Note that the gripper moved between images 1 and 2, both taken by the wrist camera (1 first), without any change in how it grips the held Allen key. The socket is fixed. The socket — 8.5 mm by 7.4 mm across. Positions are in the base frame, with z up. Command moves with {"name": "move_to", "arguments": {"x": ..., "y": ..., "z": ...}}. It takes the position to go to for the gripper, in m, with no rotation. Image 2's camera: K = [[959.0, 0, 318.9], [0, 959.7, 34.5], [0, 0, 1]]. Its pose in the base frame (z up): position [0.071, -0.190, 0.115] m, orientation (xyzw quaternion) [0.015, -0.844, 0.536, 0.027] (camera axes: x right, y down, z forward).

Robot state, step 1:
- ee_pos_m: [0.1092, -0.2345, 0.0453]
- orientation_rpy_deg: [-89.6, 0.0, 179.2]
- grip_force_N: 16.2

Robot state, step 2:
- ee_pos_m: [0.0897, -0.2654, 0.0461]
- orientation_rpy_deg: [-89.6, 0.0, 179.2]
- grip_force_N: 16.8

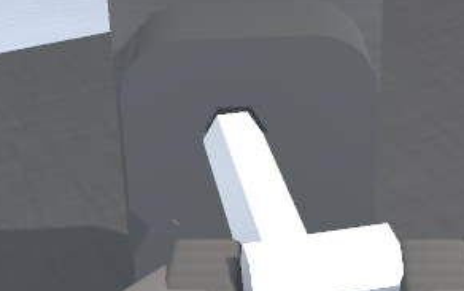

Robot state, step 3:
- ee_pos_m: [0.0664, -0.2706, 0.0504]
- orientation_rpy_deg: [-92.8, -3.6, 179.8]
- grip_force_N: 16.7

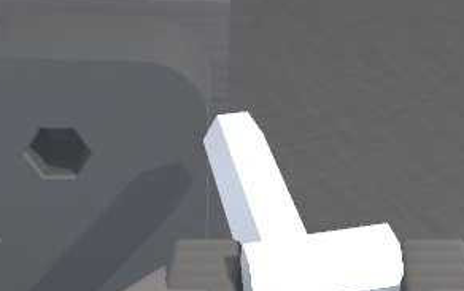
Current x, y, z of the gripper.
[0.0664, -0.2706, 0.0504]
